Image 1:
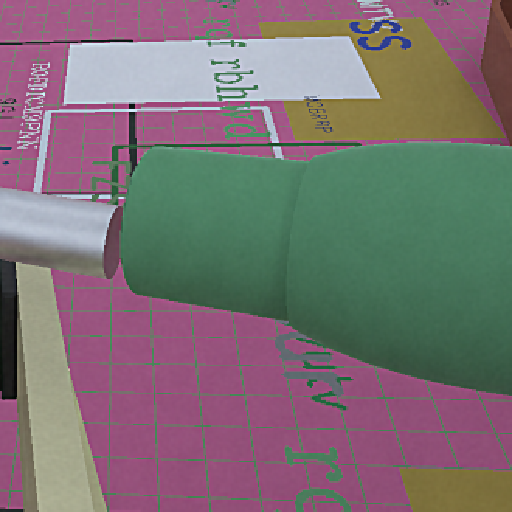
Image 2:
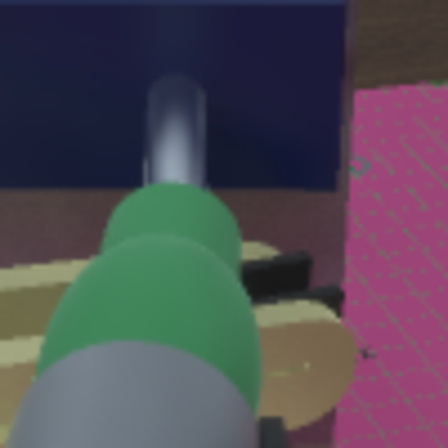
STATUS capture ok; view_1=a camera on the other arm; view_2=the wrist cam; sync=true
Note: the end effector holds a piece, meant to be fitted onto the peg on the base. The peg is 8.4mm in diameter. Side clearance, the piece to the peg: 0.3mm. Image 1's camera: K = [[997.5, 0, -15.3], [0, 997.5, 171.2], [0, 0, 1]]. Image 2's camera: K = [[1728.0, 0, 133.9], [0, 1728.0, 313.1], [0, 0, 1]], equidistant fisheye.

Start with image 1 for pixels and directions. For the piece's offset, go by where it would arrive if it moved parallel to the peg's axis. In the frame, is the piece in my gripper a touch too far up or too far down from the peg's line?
up
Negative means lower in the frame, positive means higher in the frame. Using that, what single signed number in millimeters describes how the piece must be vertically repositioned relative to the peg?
-3.0 mm
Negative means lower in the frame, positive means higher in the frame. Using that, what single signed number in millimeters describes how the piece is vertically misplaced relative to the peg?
+3.0 mm
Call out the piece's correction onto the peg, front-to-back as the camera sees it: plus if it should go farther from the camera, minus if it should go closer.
+2.3 mm
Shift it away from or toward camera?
Away
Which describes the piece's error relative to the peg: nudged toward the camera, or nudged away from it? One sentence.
It's nudged toward the camera.
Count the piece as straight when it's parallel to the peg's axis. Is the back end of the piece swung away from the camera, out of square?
No
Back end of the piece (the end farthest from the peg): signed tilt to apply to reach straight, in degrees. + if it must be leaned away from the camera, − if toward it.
6°
